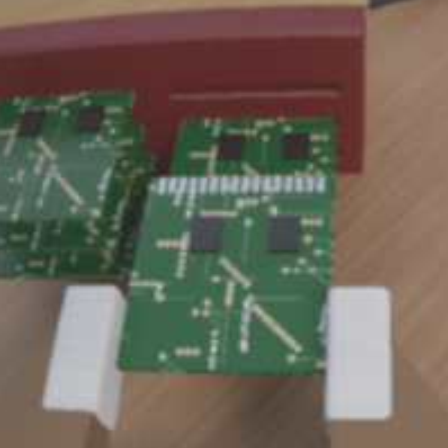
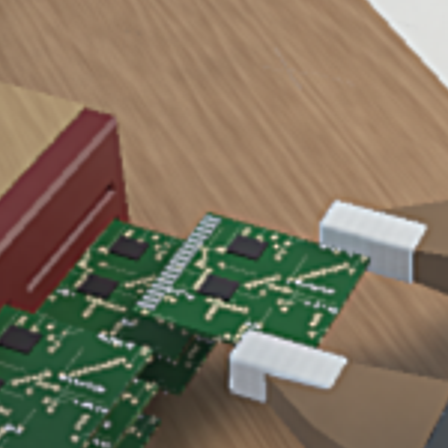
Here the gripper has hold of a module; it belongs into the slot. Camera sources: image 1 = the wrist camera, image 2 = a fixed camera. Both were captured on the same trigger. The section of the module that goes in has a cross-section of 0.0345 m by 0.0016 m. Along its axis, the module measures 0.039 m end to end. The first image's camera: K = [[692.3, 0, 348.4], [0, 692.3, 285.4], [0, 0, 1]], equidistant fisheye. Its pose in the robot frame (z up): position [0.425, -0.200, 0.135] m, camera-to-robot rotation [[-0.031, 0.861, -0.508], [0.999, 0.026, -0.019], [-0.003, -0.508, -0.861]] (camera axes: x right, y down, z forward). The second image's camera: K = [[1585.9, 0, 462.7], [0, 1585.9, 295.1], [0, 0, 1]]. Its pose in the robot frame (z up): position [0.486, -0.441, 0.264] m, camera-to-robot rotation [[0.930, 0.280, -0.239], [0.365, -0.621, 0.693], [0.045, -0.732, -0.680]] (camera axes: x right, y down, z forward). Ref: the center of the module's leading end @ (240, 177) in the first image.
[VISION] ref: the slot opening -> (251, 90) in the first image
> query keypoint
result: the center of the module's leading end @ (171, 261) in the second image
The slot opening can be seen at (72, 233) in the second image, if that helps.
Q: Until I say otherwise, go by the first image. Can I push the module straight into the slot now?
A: Yes. It's lined up and straight, so push it straight in.
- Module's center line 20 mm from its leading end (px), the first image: (229, 268)
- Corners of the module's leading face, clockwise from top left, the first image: (151, 177), (332, 174), (332, 180), (153, 182)
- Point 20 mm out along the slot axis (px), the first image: (241, 162)
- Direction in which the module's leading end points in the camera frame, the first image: [0.01, -0.86, 0.51]
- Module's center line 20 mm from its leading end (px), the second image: (255, 286)
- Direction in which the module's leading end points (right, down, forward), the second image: [-0.94, -0.26, 0.22]
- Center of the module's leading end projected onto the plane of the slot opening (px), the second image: (73, 233)
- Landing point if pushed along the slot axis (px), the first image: (252, 90)
